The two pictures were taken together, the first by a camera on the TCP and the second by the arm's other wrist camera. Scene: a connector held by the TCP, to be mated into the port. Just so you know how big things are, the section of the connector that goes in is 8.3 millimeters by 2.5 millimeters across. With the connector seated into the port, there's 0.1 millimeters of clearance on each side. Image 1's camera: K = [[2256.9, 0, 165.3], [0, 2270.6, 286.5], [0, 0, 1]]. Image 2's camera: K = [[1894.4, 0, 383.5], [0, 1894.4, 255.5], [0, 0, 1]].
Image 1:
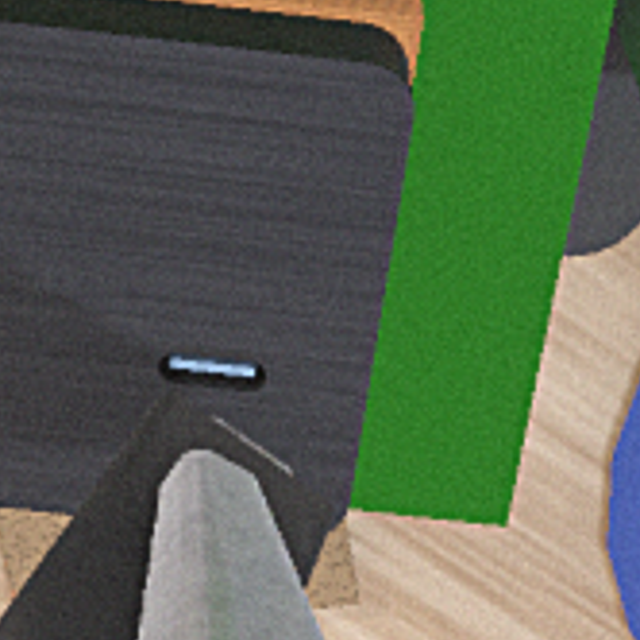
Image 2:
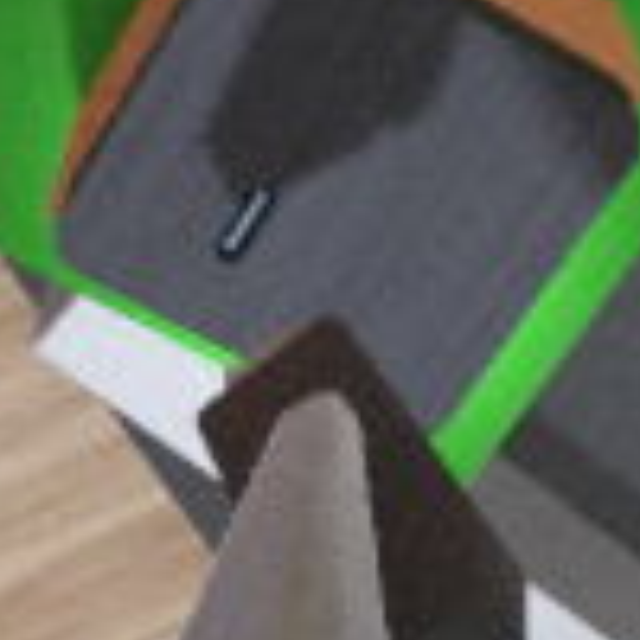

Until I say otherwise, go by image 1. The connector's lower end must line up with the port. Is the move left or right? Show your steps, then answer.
Tip at [243, 454], port at [212, 372]
Gap along the axis ≈ 17.8 mm
Pushed straight in, it lands at [247, 332]
Its miss has a component of 33.2 px right
Scale that way ≈ 12.89 px/mm
Offset = 33.2 / 12.89 = 2.6 mm
Answer: Left

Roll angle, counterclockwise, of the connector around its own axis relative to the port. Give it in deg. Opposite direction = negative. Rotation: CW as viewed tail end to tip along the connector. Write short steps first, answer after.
Across its tip, its midline runs from [195, 420] to [291, 488]
Matched to the port, that would run from [186, 443] to [300, 465]
So it's rolled about 26° clockwise
Answer: -26

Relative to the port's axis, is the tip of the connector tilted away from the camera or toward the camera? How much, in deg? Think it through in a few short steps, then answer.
Tip at [243, 454]
10 mm back along its center line: [216, 503]
If it were straight, that would be at [240, 534]
The difference has a component of 26.4 px toward the camera
At about 12.75 px/mm, that's 26.4 / 12.75 = 2.1 mm
Its tail end leans asin(2.1 / 10) = 12° that way, so its tip points away from the camera
Answer: Away, 12 degrees

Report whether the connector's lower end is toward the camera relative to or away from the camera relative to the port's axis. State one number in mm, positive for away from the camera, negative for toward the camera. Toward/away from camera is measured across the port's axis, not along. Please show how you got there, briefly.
Image 1: tip at [243, 454], port at [212, 372]
Image 2: tip at [265, 357], port at [245, 224]
Let g be the gap along the axis, d the offset away from image 1's camera, and s the offset to the right in image 1
s ≈ 2.6 mm
In image 1 it looks 5.6 mm out along the axis: 0.5 g + 0.87 d - 0.01 s = 5.6
In image 2 it looks 10.8 mm out along the axis: 0.42 g - 0.32 d + 0.85 s = 10.8
Solving: g = 17.7 mm, d = -3.7 mm
Answer: -3.7
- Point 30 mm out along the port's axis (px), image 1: [198, 598]
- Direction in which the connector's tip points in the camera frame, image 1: [0.21, -0.25, 0.94]
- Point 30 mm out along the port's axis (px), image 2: [230, 388]
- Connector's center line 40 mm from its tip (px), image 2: [411, 610]
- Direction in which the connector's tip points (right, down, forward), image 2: [-0.29, -0.36, 0.89]
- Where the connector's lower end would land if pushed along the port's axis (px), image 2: [270, 263]

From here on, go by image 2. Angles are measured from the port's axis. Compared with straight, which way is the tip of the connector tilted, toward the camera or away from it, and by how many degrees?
Away from the camera, 5°

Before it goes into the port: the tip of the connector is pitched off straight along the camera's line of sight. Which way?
Away from the lens

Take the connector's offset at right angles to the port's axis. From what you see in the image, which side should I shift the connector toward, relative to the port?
The left
